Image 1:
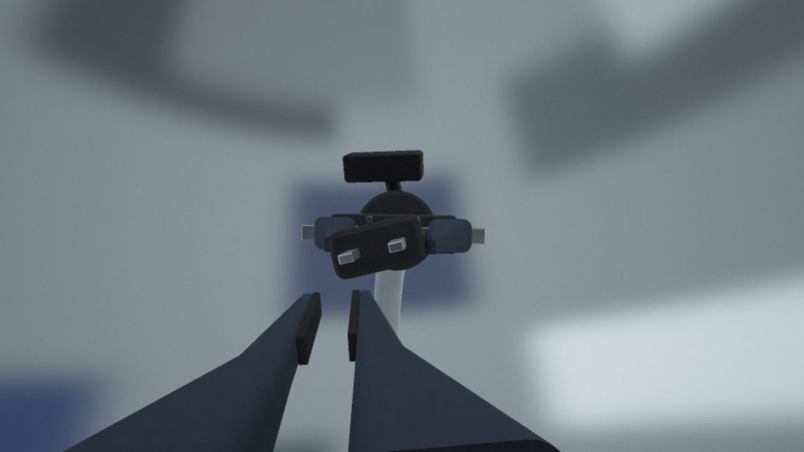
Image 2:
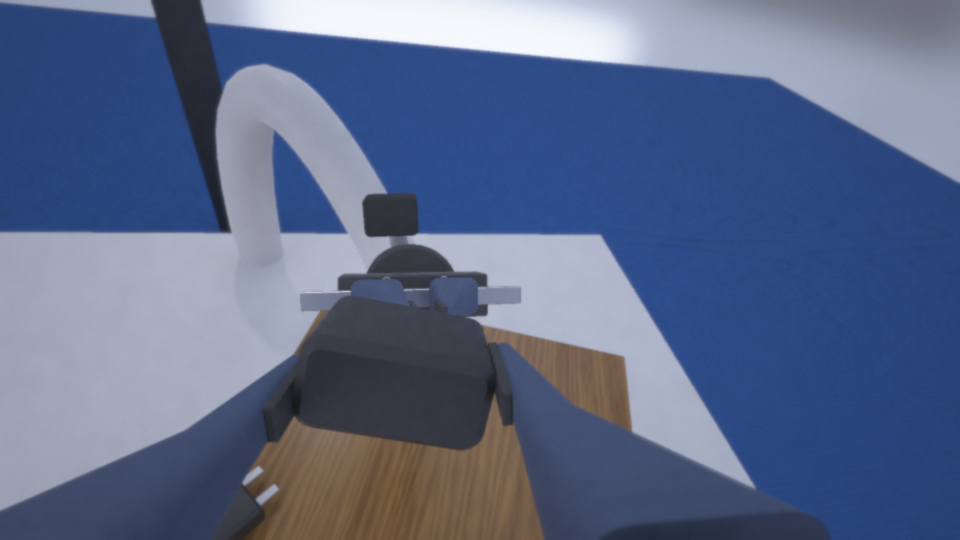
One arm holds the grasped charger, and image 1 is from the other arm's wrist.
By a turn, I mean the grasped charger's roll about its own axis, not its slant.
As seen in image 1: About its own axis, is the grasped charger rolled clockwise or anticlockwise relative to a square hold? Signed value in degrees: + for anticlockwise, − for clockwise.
14.7
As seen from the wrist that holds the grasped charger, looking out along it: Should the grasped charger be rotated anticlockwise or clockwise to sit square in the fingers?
Anticlockwise
